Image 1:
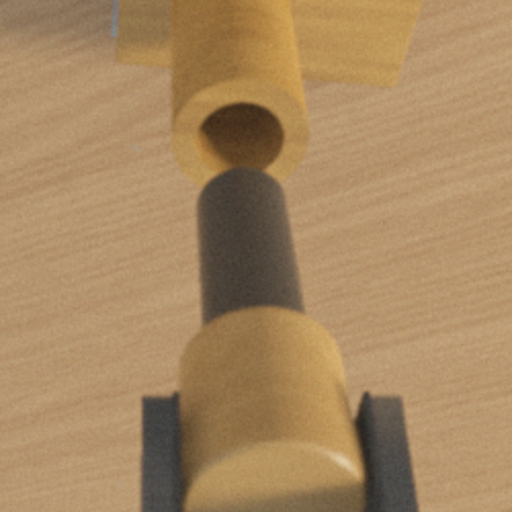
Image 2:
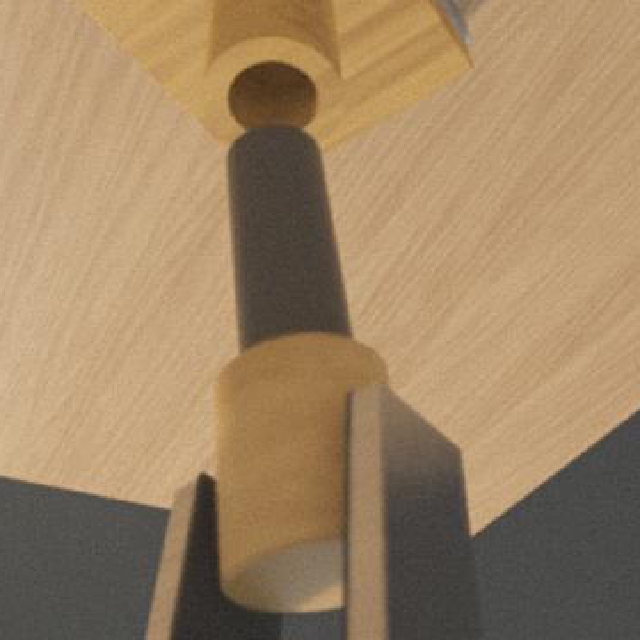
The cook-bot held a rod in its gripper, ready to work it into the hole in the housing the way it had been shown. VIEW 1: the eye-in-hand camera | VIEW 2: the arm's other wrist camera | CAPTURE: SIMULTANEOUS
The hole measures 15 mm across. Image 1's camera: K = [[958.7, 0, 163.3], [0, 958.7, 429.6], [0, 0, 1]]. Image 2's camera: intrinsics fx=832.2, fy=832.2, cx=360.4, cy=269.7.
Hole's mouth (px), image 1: [240, 140]
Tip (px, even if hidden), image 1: [240, 202]
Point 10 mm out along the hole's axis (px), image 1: [243, 178]
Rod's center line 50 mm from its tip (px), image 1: [264, 423]
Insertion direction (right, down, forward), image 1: [0.00, -0.79, 0.61]
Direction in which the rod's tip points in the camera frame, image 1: [0.00, -0.71, 0.70]
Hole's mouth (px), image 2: [273, 100]
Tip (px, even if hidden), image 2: [273, 153]
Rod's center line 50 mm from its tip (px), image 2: [310, 457]
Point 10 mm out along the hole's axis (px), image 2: [273, 137]
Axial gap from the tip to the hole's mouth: 15 mm
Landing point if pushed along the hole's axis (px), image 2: [273, 96]
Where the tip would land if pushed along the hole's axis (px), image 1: [236, 144]

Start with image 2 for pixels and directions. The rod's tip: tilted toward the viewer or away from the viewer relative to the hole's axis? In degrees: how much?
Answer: Toward, 5.2 deg

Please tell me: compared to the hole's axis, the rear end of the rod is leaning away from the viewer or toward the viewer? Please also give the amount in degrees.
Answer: Away, 5.2 deg

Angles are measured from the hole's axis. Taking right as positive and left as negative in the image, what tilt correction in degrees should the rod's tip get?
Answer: 4.8°

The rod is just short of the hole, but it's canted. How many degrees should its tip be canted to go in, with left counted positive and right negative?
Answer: -4.8°

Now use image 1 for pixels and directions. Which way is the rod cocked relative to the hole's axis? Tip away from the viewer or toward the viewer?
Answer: Away

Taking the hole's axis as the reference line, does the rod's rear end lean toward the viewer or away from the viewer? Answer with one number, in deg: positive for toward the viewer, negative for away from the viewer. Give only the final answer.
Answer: 7.0

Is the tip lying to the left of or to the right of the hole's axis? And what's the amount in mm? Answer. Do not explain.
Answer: Left, 1 mm

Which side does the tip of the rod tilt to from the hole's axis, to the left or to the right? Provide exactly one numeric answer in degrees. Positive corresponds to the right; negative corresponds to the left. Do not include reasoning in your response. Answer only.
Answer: -1.0
